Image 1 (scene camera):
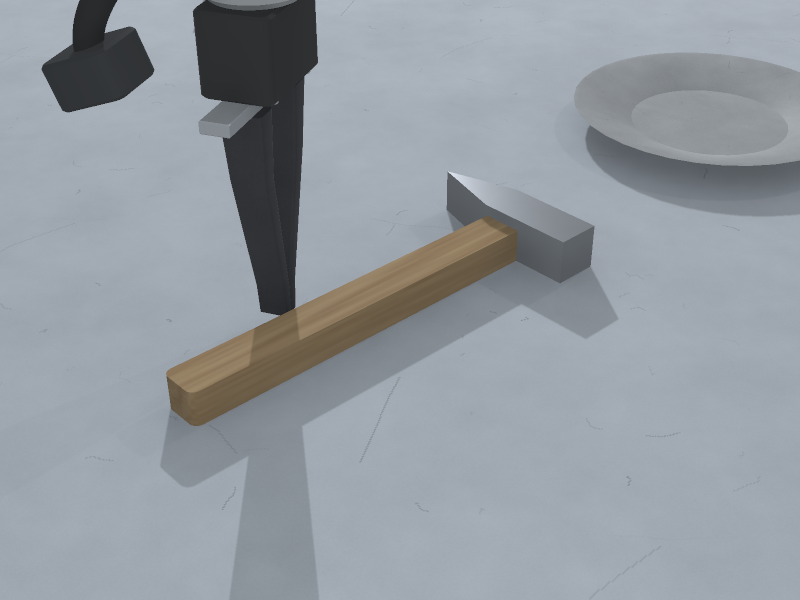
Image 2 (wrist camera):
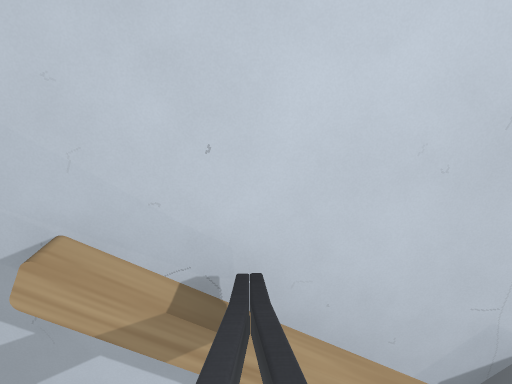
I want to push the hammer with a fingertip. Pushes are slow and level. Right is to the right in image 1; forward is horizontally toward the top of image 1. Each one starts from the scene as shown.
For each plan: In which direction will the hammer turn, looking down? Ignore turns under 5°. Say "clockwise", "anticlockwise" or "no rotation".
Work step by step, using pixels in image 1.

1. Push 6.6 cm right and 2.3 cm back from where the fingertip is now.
Center of mass: [503, 237]
Path: [278, 308] to [415, 335]
Looking along the push, its line passes 9.6 cm right of the center of mass.
Pushing on the right turns it counterclockwise.
Answer: anticlockwise

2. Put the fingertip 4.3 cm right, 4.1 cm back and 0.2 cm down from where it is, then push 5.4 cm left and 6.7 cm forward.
Center of mass: [503, 237]
Path: [366, 363] to [262, 283]
Looking along the push, its line passes 11.9 cm left of the center of mass.
Pushing on the left turns it clockwise.
Answer: clockwise

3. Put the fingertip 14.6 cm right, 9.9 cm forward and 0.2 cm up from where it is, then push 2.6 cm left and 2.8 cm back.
Center of mass: [503, 237]
Path: [558, 204] to [516, 229]
The line of the push goes through the center of mass.
That leaves almost no lever to turn it.
Answer: no rotation

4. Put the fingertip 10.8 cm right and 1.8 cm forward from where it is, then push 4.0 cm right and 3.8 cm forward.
Center of mass: [503, 237]
Path: [500, 287] to [573, 248]
Looking along the push, its line passes 3.0 cm right of the center of mass.
Pushing on the right turns it counterclockwise.
Answer: anticlockwise

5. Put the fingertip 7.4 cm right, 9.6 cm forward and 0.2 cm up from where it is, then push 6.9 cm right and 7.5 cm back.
Center of mass: [503, 237]
Path: [428, 207] to [570, 280]
Looking along the push, its line passes 0.6 cm right of the center of mass.
Pushing on the right turns it counterclockwise.
Answer: anticlockwise

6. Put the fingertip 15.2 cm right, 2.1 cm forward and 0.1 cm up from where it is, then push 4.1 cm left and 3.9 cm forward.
Center of mass: [503, 237]
Path: [589, 282] to [499, 242]
Looking along the push, its line passes 0.3 cm left of the center of mass.
That leaves almost no lever to turn it.
Answer: no rotation
